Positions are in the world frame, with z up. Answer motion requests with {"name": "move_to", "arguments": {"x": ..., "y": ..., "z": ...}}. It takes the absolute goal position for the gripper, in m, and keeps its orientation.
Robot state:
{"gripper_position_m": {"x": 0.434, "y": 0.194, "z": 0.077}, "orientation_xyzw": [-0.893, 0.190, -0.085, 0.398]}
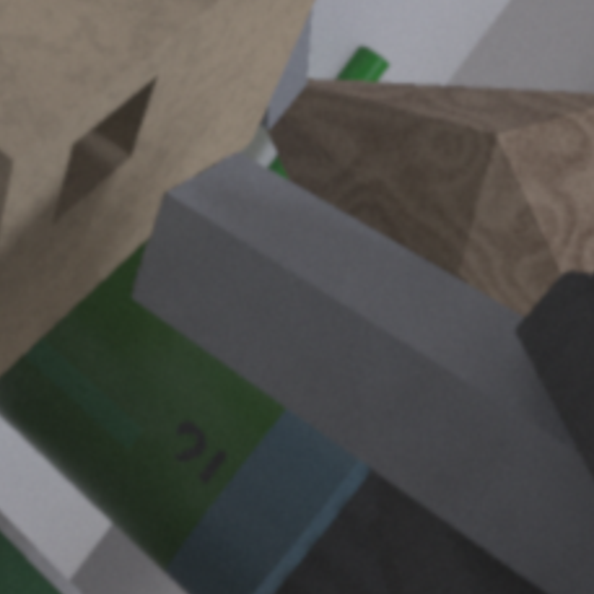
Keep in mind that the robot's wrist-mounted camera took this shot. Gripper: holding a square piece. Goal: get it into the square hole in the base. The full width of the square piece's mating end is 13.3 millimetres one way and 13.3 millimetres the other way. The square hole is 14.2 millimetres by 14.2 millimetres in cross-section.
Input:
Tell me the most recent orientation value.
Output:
[-0.893, 0.190, -0.085, 0.398]
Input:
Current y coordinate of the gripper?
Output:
0.194 m
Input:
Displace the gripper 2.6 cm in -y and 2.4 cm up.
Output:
{"name": "move_to", "arguments": {"x": 0.434, "y": 0.168, "z": 0.101}}
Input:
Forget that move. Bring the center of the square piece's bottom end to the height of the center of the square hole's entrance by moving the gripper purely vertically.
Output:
{"name": "move_to", "arguments": {"x": 0.434, "y": 0.194, "z": 0.066}}
